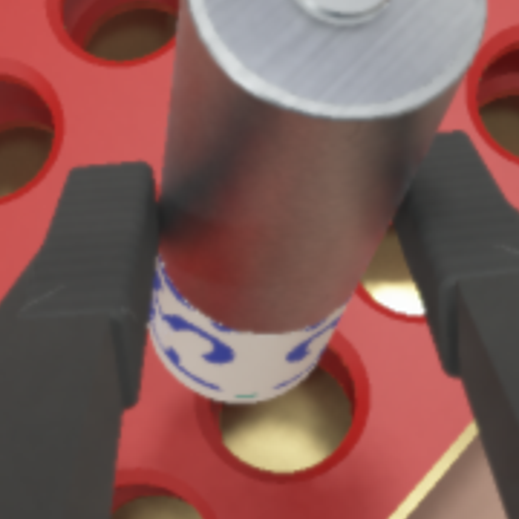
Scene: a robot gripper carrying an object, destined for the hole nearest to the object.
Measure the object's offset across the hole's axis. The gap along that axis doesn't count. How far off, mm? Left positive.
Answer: 4.2 mm

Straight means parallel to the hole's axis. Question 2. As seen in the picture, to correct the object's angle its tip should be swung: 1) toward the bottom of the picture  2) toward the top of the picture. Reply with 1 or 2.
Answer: 2

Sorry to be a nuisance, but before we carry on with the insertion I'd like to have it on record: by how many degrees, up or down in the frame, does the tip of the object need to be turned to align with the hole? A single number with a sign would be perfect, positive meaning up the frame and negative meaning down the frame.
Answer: +6°

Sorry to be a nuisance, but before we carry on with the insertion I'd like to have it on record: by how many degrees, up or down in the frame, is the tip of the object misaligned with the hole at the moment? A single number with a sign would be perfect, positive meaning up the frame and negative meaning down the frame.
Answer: -6°

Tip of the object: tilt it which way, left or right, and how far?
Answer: 9° to the right

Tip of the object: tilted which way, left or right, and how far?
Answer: 9° to the left

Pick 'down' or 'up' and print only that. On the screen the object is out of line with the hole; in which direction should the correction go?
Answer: down
